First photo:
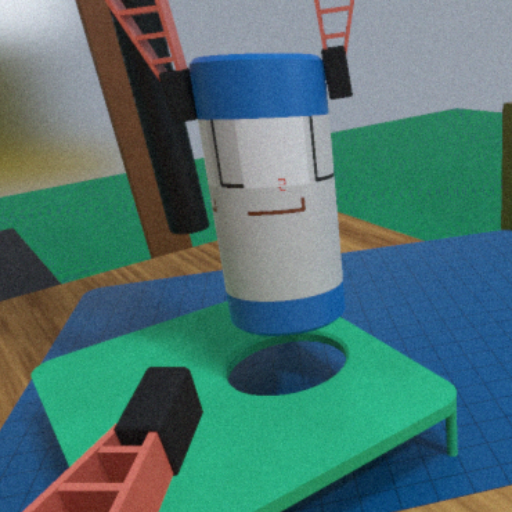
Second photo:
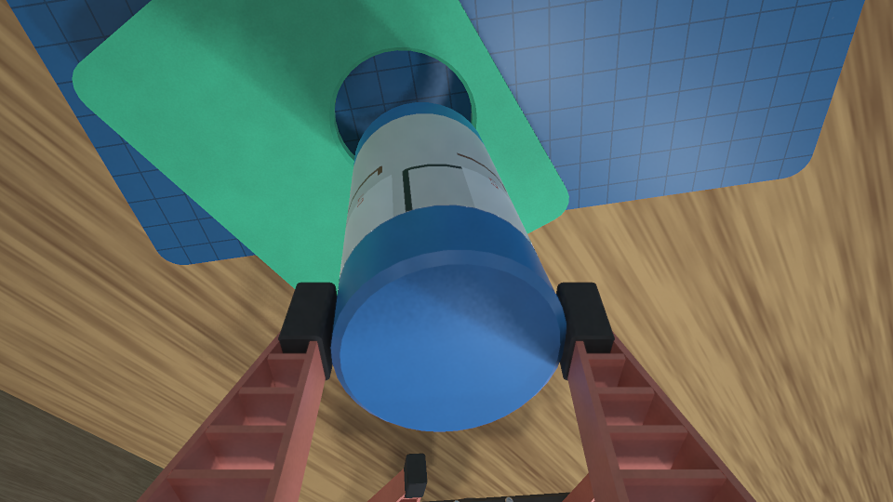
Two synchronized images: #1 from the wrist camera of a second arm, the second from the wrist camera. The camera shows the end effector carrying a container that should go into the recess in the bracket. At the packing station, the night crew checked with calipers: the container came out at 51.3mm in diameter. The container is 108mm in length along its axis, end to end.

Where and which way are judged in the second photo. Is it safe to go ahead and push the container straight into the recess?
Not yet. Swing the container's tail end 2° left and 6° away from the camera, pivoting on its leading end. Move the container 0.0063 m left and 0.0066 m towards the camera. Then slide it straight in.

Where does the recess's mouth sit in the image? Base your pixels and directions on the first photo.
(286, 359)

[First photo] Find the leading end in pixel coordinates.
(289, 316)

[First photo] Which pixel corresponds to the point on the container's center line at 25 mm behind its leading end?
(282, 263)

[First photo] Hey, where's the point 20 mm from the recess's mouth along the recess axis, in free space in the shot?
(279, 323)

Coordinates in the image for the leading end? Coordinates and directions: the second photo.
(421, 166)

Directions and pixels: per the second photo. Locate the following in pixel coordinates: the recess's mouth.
(403, 122)

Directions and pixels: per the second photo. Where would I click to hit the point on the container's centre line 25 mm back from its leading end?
(425, 193)

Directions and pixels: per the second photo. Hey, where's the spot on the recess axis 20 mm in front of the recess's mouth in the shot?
(404, 143)

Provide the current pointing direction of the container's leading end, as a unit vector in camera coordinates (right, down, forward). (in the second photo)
[-0.10, -0.52, 0.85]

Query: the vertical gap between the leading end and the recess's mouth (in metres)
0.0266

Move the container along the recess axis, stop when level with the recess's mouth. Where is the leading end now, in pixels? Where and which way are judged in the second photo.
(419, 136)

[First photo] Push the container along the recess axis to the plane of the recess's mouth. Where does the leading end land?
(298, 365)

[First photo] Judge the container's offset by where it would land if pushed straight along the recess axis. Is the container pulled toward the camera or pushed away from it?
pulled

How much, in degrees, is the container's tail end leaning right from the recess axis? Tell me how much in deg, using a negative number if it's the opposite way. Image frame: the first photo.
3

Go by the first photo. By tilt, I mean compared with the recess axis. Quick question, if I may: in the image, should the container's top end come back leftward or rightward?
It should come back 3° leftward.
